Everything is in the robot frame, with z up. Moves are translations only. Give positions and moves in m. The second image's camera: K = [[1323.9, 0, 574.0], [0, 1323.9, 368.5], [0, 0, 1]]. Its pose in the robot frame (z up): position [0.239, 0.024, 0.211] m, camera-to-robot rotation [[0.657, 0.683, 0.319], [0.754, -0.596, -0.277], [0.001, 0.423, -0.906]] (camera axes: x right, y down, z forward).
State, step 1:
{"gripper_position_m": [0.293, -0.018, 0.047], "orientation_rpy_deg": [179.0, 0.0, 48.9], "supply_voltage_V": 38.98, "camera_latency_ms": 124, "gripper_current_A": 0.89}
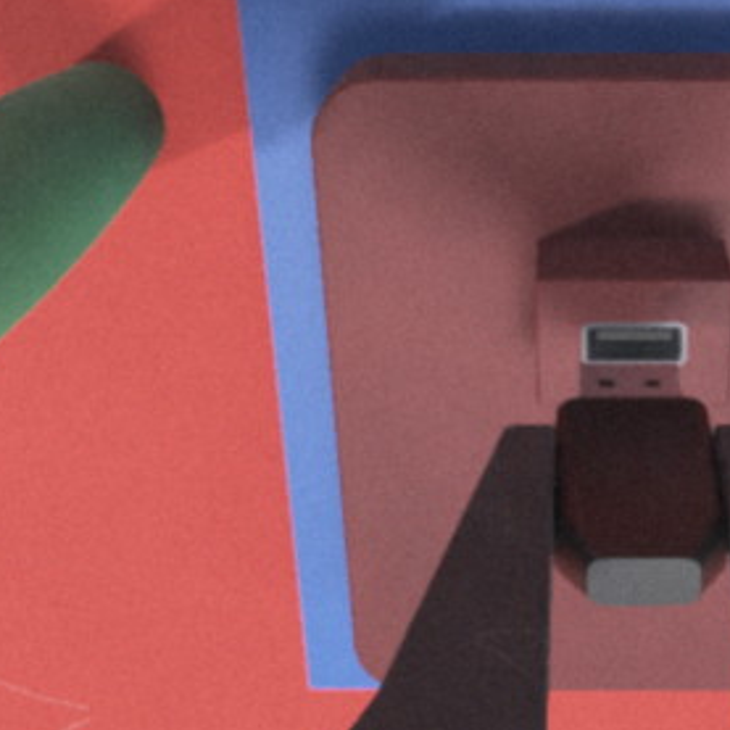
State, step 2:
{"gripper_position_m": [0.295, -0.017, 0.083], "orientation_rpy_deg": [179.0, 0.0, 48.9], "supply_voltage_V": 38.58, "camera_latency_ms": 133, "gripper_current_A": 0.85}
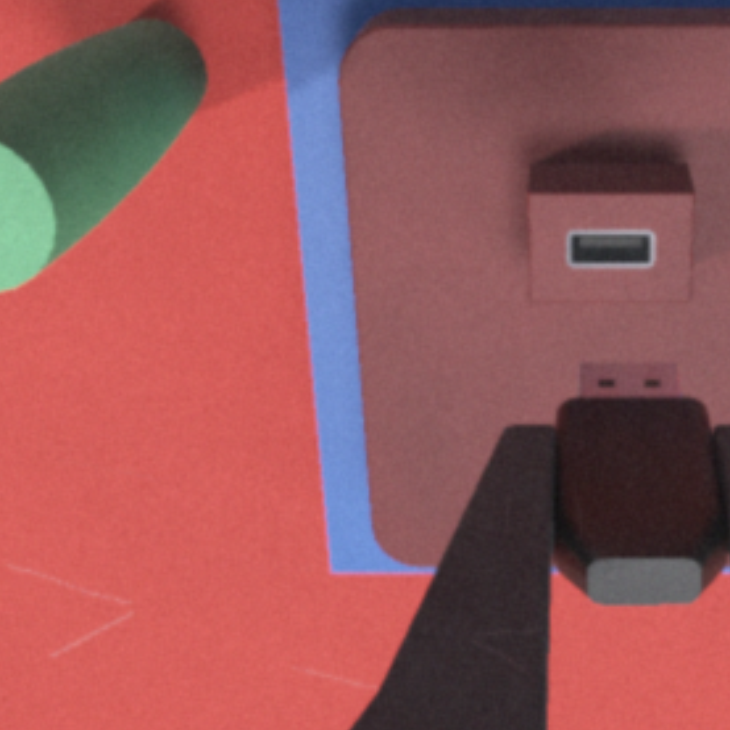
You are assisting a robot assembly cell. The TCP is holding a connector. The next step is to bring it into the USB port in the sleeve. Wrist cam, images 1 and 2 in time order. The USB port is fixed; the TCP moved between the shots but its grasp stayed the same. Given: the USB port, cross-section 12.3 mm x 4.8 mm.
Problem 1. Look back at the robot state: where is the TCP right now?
[0.295, -0.017, 0.083]

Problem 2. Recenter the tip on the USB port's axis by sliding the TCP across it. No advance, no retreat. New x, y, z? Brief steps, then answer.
Now at [0.295, -0.017, 0.083]
Move by [0.000, -0.001, 0.000]
x: 0.295 + 0.000 = 0.295
y: -0.017 - 0.001 = -0.018
z: 0.083 + 0.000 = 0.083
Answer: [0.295, -0.018, 0.083]

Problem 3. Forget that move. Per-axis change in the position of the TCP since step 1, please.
[0.002, 0.001, 0.036]
